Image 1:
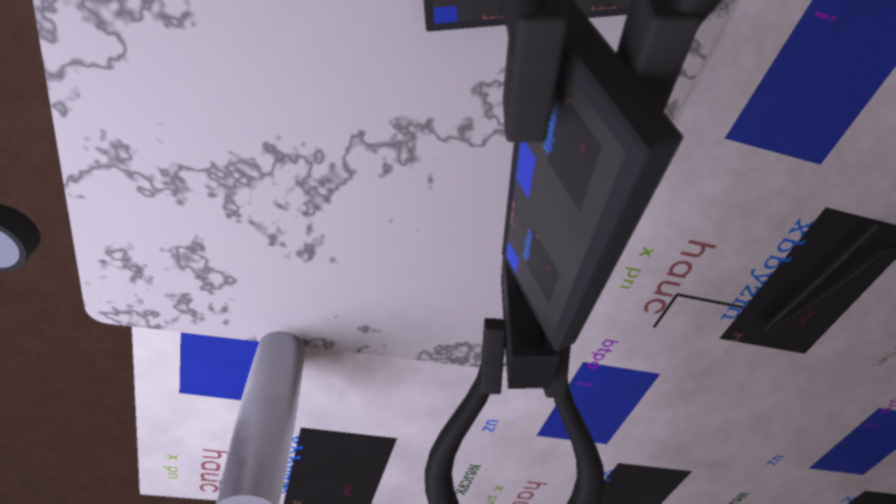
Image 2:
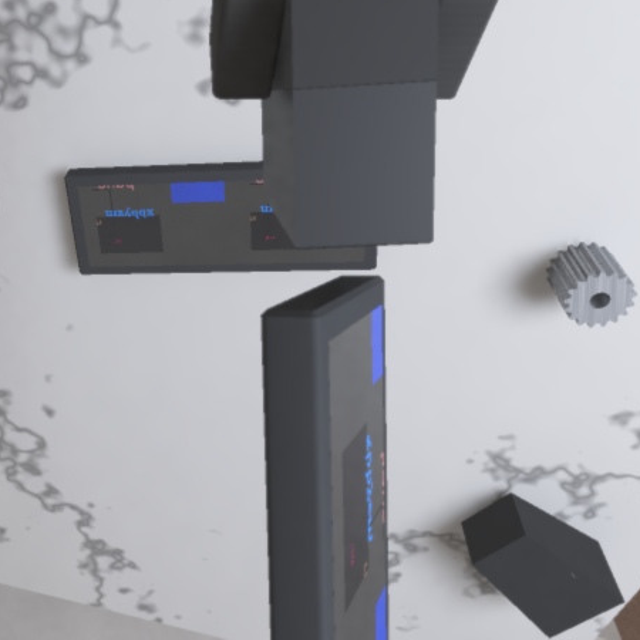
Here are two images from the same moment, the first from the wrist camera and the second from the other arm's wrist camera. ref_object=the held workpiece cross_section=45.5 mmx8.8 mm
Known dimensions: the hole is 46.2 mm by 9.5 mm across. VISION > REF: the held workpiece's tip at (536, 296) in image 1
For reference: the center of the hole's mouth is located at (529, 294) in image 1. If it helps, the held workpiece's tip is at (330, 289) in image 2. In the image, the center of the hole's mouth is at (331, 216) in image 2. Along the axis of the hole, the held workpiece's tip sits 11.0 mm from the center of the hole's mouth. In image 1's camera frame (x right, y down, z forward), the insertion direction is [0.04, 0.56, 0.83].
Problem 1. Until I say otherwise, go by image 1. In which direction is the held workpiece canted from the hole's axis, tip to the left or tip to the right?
left
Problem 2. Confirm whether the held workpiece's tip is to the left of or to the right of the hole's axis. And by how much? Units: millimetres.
right, 2.9 mm
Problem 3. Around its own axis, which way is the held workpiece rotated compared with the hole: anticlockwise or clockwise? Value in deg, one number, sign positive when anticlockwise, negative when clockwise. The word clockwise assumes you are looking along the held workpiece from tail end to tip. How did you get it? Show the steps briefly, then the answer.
Across its tip, its midline runs from (528, 299) to (544, 292)
Matched to the hole, that would run from (527, 296) to (545, 296)
So it's rolled about 24° anticlockwise
=> 24
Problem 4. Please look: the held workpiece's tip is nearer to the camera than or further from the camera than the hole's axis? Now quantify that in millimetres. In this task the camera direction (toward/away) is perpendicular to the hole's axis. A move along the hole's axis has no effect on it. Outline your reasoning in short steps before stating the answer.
Image 1: tip at (536, 296), hole at (529, 294)
Image 2: tip at (330, 289), hole at (331, 216)
Let g be the gap along the axis, d the offset away from image 1's camera, and s the offset to the right in image 1
s ≈ 2.9 mm
In image 1 it looks -0.3 mm out along the axis: 0.5 g + 0.87 d - 0.01 s = -0.3
In image 2 it looks 11.9 mm out along the axis: 0.99 g - 0.15 d + 0.06 s = 11.9
Solving: g = 10.9 mm, d = -6.5 mm
=> nearer, 6.5 mm
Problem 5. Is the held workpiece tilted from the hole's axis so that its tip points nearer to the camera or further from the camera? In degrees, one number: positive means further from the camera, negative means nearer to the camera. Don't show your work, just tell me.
7
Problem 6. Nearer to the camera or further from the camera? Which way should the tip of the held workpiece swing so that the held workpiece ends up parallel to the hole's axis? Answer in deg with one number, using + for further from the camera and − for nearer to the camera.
-7
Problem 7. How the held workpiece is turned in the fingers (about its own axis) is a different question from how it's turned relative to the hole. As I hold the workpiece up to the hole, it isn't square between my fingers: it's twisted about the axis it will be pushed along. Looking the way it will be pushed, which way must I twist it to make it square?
Clockwise
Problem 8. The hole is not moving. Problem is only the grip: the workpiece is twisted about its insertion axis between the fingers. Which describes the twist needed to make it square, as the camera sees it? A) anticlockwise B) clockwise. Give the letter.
B
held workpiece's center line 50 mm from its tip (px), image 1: (553, 233)
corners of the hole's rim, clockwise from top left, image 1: (514, 248), (536, 247), (546, 346), (522, 346)
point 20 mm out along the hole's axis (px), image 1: (533, 268)
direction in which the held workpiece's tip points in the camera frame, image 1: [0.04, 0.45, 0.89]
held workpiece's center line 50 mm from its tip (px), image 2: (336, 581)
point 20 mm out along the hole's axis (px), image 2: (332, 330)
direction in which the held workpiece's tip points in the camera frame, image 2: [-0.05, -0.99, -0.11]
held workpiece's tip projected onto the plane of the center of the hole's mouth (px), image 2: (330, 223)
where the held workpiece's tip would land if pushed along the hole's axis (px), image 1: (534, 309)
